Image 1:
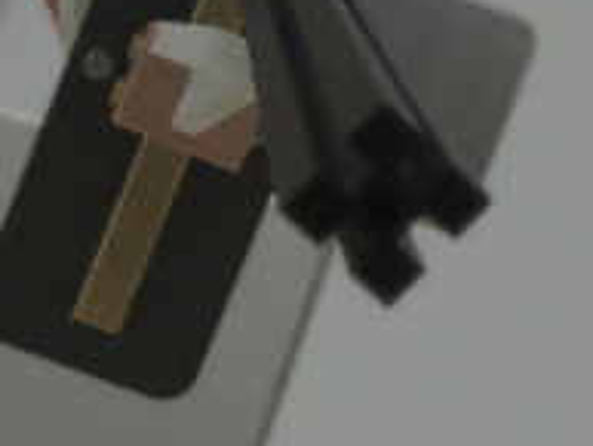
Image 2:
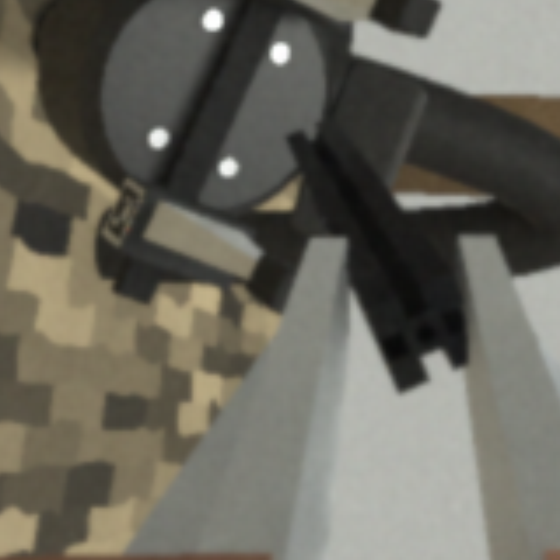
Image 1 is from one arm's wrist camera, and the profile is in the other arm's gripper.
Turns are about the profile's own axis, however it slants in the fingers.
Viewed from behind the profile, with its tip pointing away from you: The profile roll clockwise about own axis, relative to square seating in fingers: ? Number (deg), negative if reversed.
-20

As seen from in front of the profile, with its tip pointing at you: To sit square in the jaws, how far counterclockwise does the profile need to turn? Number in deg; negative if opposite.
+20

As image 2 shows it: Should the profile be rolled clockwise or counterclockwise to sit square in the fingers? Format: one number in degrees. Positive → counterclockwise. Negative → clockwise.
-20

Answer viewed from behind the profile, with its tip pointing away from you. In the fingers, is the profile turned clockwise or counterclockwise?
Counterclockwise
